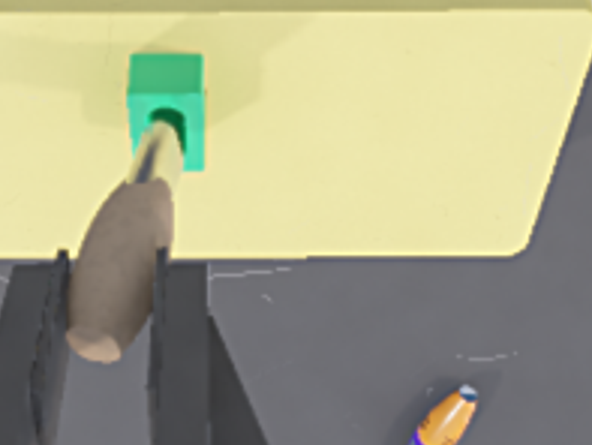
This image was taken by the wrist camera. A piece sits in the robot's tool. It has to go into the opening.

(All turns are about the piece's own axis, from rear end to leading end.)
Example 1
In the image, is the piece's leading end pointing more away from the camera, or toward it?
Away
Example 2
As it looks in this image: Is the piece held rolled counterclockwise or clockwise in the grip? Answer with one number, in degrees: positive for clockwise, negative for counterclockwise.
-11
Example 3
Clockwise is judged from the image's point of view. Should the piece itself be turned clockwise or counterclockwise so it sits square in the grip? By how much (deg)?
Clockwise, 11°
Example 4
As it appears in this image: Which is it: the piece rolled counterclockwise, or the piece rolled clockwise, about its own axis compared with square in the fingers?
Counterclockwise
